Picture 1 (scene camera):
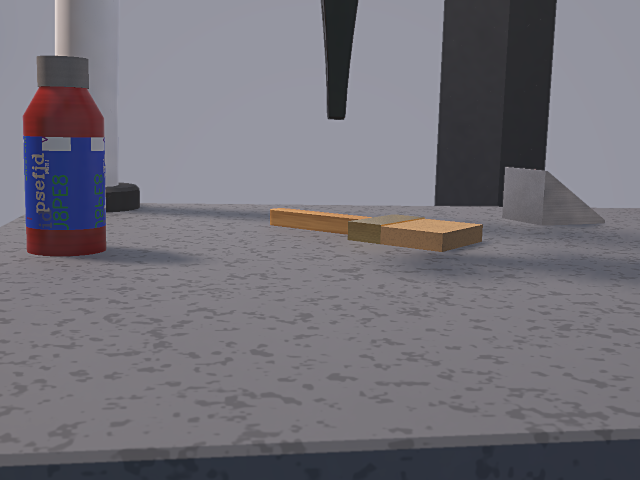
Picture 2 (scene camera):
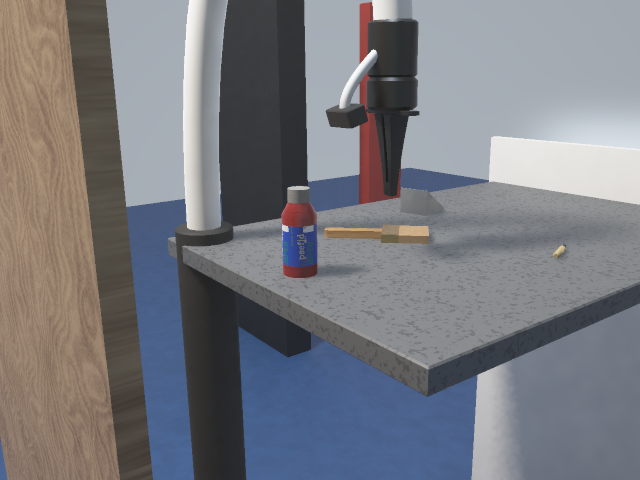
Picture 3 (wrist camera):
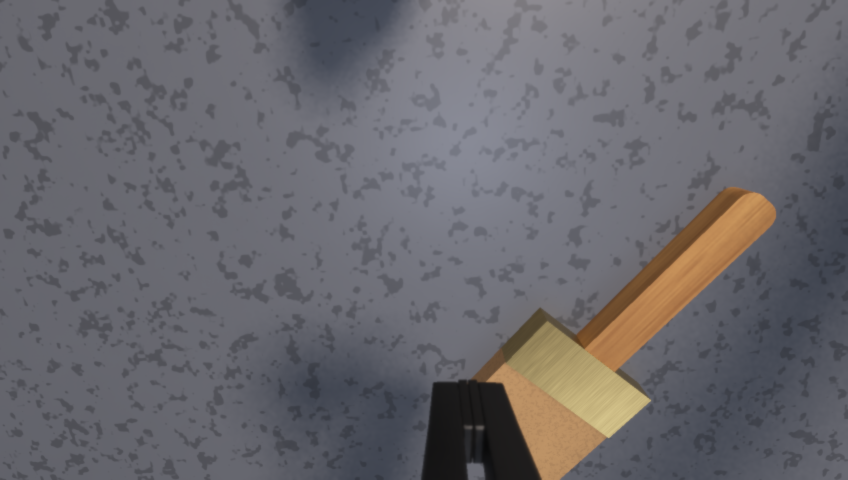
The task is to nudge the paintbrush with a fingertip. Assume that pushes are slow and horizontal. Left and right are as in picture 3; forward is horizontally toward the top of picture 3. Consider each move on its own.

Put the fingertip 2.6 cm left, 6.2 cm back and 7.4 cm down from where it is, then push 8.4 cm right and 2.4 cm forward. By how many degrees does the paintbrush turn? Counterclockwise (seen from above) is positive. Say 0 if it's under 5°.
15

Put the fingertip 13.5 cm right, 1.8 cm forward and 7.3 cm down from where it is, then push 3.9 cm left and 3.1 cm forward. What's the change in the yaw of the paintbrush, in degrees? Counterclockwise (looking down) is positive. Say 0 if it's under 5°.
21

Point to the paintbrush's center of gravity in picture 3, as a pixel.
[580, 367]
